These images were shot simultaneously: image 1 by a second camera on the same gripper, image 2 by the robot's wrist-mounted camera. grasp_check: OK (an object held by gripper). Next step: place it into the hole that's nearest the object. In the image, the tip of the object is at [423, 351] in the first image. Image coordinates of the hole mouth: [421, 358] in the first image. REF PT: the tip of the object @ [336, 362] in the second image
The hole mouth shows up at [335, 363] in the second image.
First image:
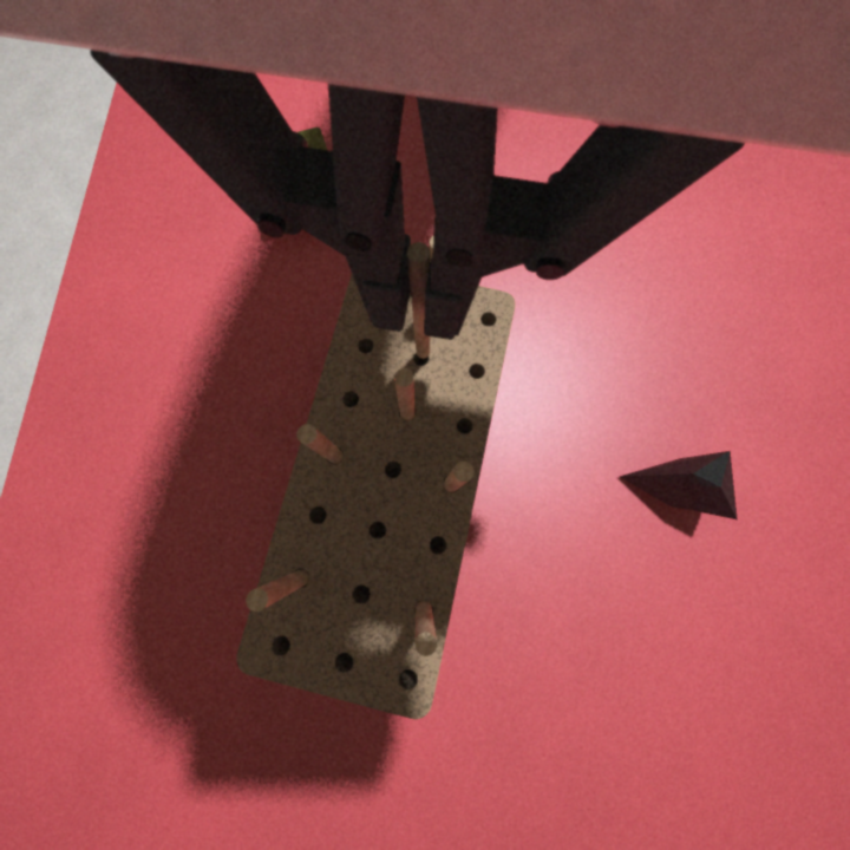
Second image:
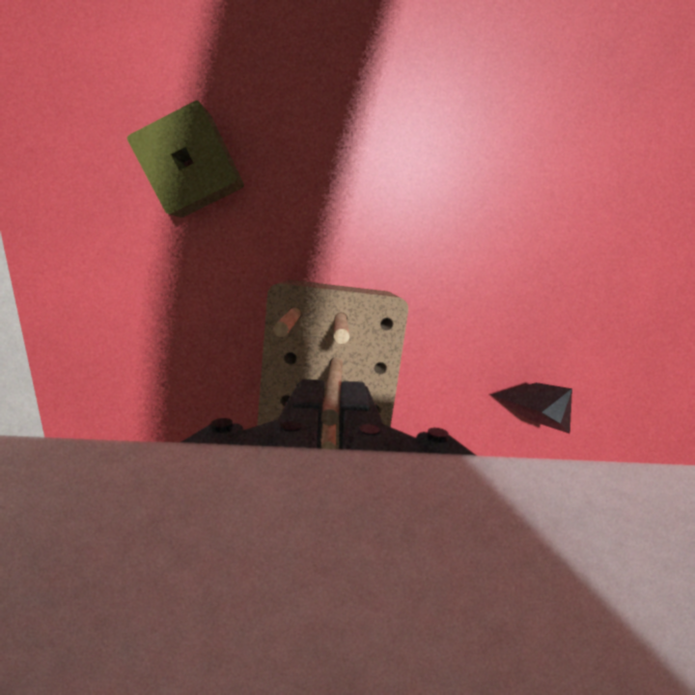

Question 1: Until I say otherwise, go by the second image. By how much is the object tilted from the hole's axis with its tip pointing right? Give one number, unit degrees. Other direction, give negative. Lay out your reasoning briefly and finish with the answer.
Tip at [336, 362]
50 mm back along its center line: [331, 406]
If it were straight, that would be at [336, 407]
The difference has a component of 5.1 px left
At about 3.45 px/mm, that's 5.1 / 3.45 = 1.5 mm
Its tail end leans asin(1.5 / 50) = 2° that way, so its tip points right
=> +2
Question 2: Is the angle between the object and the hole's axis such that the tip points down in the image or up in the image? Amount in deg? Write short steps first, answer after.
Tip at [336, 362]
50 mm back along its center line: [331, 406]
If it were straight, that would be at [336, 407]
The difference has a component of 0.3 px up in the image
At about 3.25 px/mm, that's 0.3 / 3.25 = 0.1 mm
Its tail end leans asin(0.1 / 50) = 0° that way
=> 0°
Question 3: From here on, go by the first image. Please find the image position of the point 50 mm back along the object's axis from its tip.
[419, 271]
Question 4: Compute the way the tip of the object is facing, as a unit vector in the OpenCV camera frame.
[0.03, 0.23, 0.97]
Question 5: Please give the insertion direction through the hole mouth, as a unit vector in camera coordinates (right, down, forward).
[0.00, 0.22, 0.97]
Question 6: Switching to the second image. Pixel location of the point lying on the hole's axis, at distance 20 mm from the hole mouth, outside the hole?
[335, 377]
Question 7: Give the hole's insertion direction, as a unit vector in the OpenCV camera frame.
[-0.01, -0.20, 0.98]
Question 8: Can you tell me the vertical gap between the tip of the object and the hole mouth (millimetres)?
3.4 mm
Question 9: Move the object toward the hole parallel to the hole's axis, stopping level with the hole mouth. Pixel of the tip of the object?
[337, 360]
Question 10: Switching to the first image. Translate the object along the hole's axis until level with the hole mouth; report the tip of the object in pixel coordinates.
[423, 354]
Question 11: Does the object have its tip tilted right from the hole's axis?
yes
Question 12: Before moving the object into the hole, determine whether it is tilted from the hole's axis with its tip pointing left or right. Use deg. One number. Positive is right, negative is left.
+2
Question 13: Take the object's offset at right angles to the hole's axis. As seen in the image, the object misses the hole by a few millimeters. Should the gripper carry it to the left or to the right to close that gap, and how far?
To the left, 0.7 mm
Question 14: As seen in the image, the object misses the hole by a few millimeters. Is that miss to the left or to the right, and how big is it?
To the right, 0.7 mm
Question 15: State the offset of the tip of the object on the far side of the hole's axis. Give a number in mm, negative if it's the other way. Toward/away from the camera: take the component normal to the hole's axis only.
+1.3
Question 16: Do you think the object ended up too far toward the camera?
No
